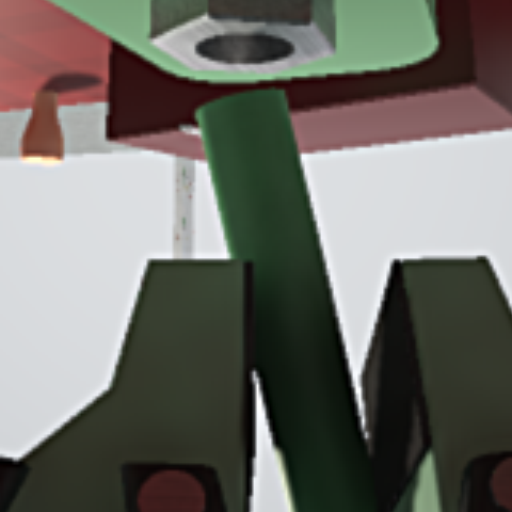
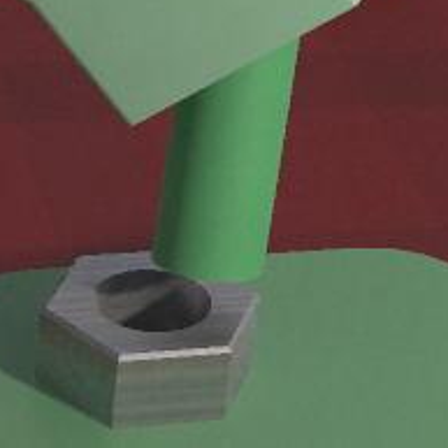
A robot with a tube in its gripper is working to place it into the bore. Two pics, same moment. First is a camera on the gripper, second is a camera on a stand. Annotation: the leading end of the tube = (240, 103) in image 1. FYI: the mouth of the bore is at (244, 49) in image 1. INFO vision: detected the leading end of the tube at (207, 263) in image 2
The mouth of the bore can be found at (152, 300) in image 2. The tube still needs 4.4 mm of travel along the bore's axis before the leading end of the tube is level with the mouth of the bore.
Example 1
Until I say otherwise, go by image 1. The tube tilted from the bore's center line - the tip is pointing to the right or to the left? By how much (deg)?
Left, 13°

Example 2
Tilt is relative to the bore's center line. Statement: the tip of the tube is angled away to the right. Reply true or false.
false

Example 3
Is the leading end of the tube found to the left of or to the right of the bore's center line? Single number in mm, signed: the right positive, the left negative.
0

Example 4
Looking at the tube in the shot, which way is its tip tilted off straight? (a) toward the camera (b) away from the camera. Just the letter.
a

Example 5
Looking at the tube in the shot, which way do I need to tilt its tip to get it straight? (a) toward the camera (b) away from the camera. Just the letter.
b

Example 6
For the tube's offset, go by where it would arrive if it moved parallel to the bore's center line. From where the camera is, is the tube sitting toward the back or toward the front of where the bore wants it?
back

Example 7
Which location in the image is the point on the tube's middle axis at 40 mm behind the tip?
(326, 474)

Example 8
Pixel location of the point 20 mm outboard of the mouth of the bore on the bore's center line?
(243, 251)

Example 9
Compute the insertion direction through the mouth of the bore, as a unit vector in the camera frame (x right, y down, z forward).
[0.01, -0.98, 0.21]

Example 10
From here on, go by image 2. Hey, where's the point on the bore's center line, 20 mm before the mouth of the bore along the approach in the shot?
(173, 91)

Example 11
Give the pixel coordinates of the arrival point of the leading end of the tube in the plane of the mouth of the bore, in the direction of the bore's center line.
(202, 308)

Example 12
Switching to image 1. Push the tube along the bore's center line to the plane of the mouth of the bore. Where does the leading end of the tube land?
(240, 62)

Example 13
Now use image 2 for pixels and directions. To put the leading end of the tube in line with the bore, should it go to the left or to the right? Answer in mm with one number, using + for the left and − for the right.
4
